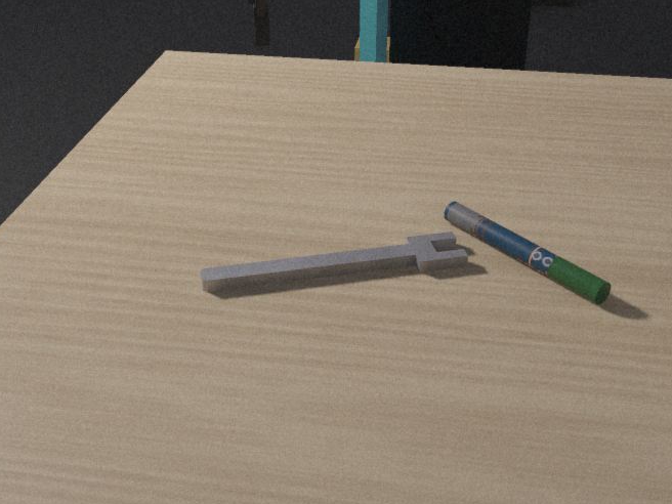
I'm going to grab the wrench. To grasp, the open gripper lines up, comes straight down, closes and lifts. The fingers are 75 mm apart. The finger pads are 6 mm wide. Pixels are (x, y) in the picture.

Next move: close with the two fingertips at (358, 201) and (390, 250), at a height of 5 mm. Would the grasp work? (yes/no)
no
